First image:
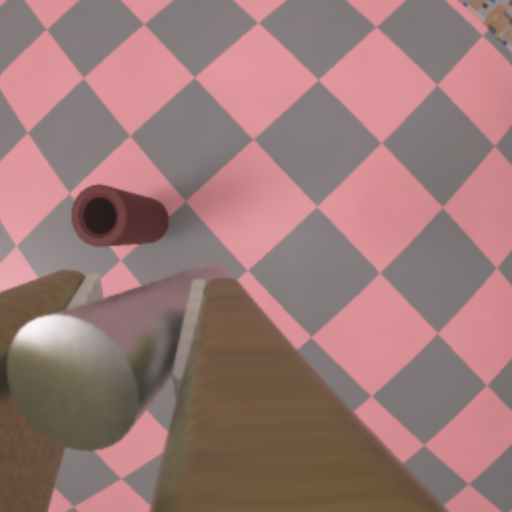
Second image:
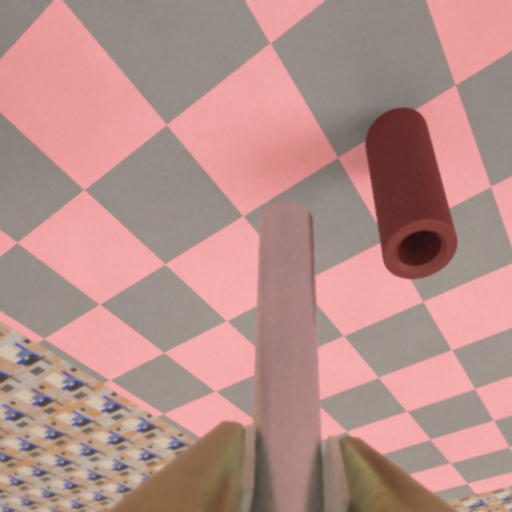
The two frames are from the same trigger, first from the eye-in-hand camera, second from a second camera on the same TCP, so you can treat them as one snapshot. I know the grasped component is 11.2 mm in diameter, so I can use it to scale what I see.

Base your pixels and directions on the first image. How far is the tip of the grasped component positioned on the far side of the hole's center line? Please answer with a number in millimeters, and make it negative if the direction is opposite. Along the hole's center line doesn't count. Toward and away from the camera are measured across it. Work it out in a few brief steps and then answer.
The first image: tip at [212, 284], hole at [98, 215]
The second image: tip at [286, 224], hole at [419, 252]
Let g be the gap along the axis, d the offset away from the first image's camera, and s the offset downward in the first image
s ≈ 22.1 mm
In the first image it looks -28.7 mm out along the axis: 0.41 g + 0.9 d - 0.18 s = -28.7
In the second image it looks -13.1 mm out along the axis: 0.67 g + 0.28 d - 0.68 s = -13.1
Solving: g = 17.7 mm, d = -35.5 mm
Answer: -35.5
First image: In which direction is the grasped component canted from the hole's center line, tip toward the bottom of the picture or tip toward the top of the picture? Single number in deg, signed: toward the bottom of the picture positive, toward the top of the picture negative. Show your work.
Tip at [212, 284]
50 mm back along its center line: [159, 323]
If it were straight, that would be at [154, 327]
The difference has a component of 4.6 px toward the top of the picture
At about 7.2 px/mm, that's 4.6 / 7.2 = 0.6 mm
Its rear end leans asin(0.6 / 50) = 1° that way, so its tip points toward the bottom of the picture
Answer: 1
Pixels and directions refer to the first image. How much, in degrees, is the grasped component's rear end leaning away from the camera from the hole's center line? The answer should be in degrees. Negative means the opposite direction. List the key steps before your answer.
Tip at [212, 284]
50 mm back along its center line: [159, 323]
If it were straight, that would be at [154, 327]
The difference has a component of 5.8 px nearer to the camera
At about 7.1 px/mm, that's 5.8 / 7.1 = 0.8 mm
Its rear end leans asin(0.8 / 50) = 1° that way, so its tip points further from the camera
Answer: -1
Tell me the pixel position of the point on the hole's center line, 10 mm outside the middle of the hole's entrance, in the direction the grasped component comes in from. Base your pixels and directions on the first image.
[84, 213]
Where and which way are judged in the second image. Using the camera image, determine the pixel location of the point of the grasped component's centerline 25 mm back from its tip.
[286, 315]
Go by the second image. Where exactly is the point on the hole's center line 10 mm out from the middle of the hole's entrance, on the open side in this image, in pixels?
[425, 279]
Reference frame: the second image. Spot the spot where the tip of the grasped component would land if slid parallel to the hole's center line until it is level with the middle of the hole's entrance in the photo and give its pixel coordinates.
[285, 171]
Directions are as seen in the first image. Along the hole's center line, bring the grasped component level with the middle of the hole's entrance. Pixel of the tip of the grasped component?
[222, 276]
